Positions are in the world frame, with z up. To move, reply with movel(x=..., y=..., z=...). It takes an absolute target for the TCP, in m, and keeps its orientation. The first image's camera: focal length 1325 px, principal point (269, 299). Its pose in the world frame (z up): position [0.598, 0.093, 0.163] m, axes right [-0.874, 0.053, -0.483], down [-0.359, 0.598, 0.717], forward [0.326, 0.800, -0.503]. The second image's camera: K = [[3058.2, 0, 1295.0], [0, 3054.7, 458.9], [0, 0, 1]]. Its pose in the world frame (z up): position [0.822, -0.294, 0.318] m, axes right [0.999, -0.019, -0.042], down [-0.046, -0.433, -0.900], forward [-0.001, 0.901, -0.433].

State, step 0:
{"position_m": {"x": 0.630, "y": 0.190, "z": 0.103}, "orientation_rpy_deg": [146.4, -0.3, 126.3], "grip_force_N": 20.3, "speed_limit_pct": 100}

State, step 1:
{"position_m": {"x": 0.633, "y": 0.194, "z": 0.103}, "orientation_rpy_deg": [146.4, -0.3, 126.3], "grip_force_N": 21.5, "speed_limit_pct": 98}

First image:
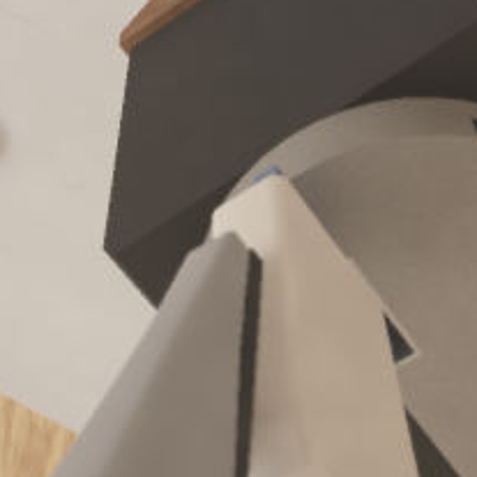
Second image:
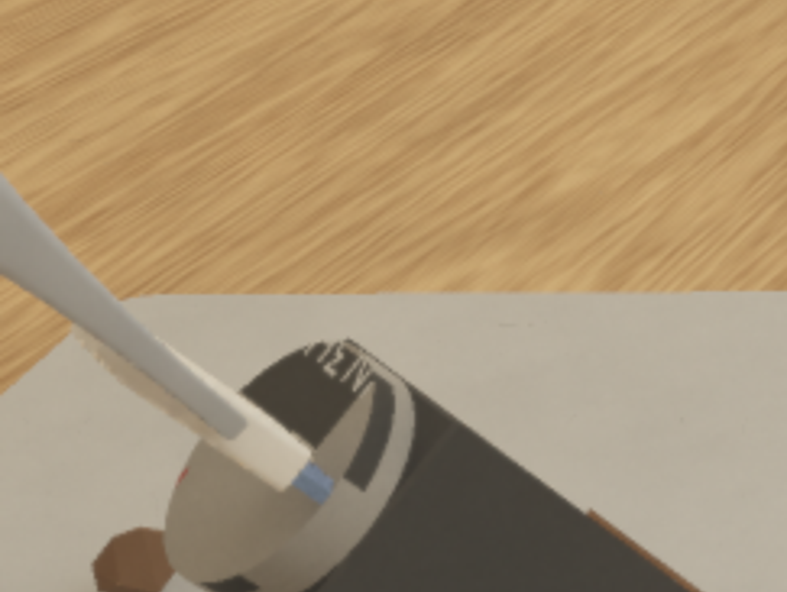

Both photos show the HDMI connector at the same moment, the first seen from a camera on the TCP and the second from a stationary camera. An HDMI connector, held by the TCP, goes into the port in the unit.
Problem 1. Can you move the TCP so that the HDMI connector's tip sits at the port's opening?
movel(x=0.625, y=0.208, z=0.102)

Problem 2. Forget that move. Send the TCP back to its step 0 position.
movel(x=0.630, y=0.190, z=0.103)

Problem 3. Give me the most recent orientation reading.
[146.4, -0.3, 126.3]
